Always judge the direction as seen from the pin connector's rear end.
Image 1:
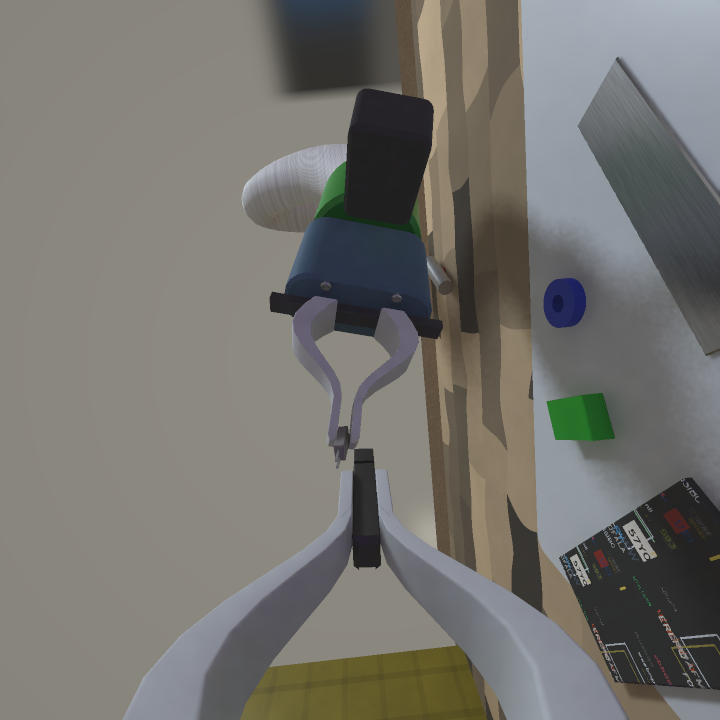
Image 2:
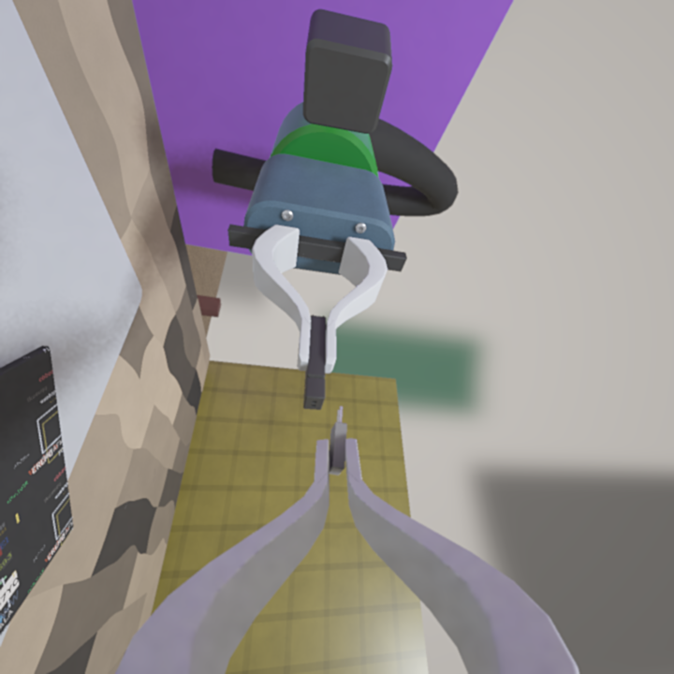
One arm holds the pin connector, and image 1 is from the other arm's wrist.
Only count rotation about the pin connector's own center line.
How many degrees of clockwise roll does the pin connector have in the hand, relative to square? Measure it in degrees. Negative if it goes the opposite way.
16.2
